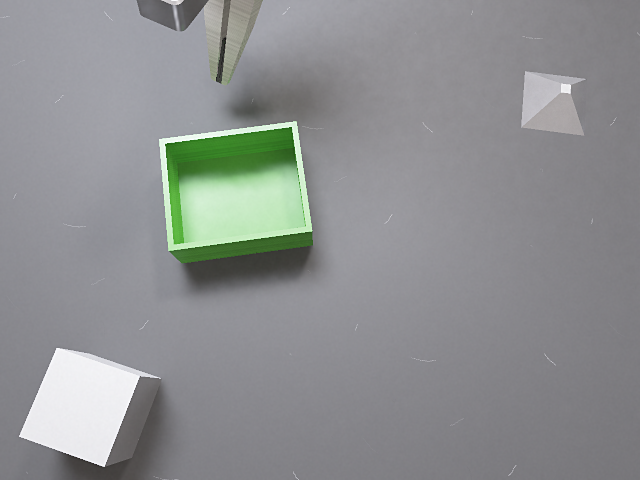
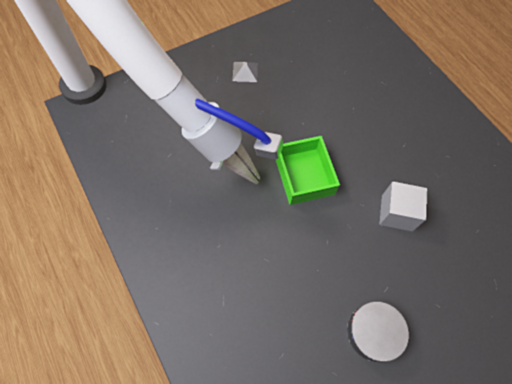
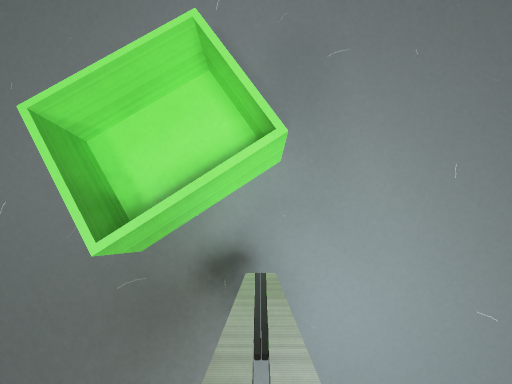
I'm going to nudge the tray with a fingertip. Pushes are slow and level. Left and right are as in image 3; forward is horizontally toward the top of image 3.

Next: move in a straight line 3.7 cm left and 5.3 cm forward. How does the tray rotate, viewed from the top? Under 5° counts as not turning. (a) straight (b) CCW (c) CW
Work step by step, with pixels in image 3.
The push goes from [260, 275] to [187, 168].
In image 3, it goes mostly up.
The center of mass is at [170, 141]. Projected to the push's height, it's at [161, 131].
The push's line passes through the center of mass.
Pushing up, through the center of mass, slides it with almost no turn.
Answer: a

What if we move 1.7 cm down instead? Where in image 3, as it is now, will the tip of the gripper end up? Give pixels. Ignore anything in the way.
[260, 270]

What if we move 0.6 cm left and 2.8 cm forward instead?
[249, 215]

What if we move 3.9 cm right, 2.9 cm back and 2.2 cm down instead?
[334, 326]
